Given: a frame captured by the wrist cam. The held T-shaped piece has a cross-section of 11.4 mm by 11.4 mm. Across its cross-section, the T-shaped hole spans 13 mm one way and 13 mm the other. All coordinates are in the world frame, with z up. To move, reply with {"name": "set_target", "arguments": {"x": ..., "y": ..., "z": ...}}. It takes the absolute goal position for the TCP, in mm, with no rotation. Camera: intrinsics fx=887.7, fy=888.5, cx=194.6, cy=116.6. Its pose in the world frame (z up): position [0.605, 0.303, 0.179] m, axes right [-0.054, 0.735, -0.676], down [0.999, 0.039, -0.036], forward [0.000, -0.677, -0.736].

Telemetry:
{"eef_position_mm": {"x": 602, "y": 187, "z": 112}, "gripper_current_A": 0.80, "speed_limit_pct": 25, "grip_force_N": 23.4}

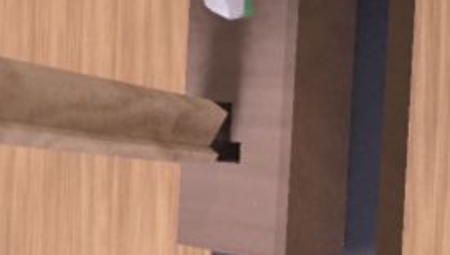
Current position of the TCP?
{"x": 602, "y": 187, "z": 112}
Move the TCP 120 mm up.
{"name": "set_target", "arguments": {"x": 602, "y": 187, "z": 232}}
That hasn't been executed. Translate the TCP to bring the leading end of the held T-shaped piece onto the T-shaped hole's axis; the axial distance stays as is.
{"name": "set_target", "arguments": {"x": 602, "y": 186, "z": 112}}
